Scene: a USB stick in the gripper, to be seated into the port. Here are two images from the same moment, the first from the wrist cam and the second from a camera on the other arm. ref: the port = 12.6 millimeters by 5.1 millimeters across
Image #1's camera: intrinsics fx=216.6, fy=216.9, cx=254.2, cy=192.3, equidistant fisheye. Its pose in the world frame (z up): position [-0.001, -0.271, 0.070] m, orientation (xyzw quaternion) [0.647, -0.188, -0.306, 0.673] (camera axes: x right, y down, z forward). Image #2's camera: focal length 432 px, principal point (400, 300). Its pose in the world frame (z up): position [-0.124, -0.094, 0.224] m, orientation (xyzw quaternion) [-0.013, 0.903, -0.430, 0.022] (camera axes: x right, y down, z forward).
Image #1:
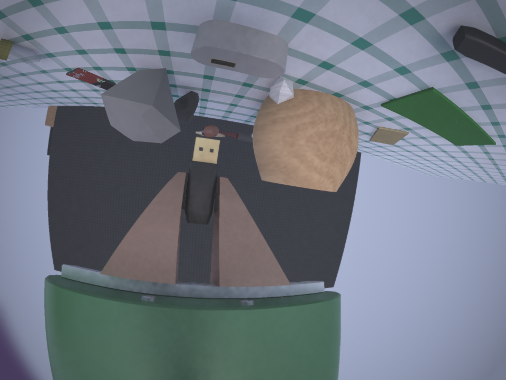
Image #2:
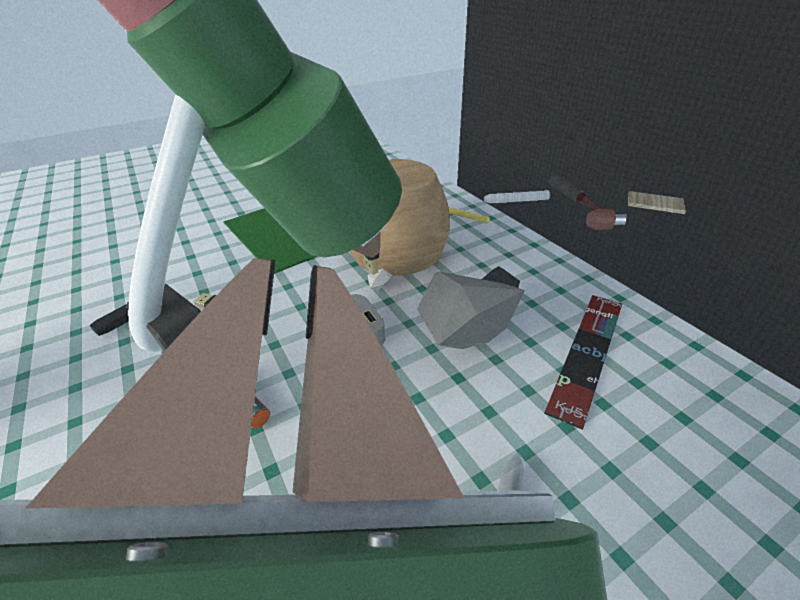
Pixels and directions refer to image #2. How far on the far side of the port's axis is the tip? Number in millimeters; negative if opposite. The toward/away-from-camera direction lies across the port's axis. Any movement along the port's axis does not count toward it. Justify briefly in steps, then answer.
Image #2: tip at (371, 269), port at (369, 316)
Image #1: tip at (207, 138), port at (223, 62)
Let g be the gap along the axis, d the offset away from image #2's camera, and s the offset to the right in image #2
s ≈ 4.2 mm
In image #2 it looks 31.4 mm out along the axis: 0.76 g + 0.66 d - 0.01 s = 31.4
In image #1 it looks -0.4 mm across the axis (right is positive): 0.89 d - 0.45 s = -0.4
Solving: g = 39.9 mm, d = 1.7 mm
=> 1.7
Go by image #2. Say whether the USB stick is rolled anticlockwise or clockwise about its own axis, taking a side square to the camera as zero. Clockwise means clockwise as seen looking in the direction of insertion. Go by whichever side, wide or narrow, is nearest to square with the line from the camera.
Anticlockwise
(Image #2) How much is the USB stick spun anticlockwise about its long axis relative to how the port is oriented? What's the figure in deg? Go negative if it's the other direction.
2
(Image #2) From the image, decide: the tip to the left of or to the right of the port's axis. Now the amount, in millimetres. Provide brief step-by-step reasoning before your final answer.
Tip at (371, 269), port at (369, 316)
Gap along the axis ≈ 40.2 mm
Pushed straight in, it lands at (375, 314)
Its miss has a component of 5.8 px to the right
Scale that way ≈ 1.36 px/mm
Offset = 5.8 / 1.36 = 4.3 mm
=> 4.3 mm right
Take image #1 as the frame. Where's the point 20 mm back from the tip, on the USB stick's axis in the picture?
(202, 178)
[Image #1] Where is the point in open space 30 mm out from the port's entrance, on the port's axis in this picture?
(212, 117)
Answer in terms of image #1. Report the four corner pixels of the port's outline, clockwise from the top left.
(211, 58), (236, 63), (233, 67), (210, 62)
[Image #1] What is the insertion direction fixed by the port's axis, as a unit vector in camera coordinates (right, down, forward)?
[0.14, -0.99, -0.09]
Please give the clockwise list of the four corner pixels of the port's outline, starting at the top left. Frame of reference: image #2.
(362, 312), (369, 310), (376, 320), (370, 322)
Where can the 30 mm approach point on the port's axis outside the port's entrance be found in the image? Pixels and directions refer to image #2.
(366, 283)
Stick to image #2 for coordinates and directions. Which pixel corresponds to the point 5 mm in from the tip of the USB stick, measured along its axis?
(371, 263)
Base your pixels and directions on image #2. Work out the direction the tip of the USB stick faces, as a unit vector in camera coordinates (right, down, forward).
[0.03, 0.78, 0.63]
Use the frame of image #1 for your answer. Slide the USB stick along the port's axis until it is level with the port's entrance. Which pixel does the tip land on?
(221, 66)
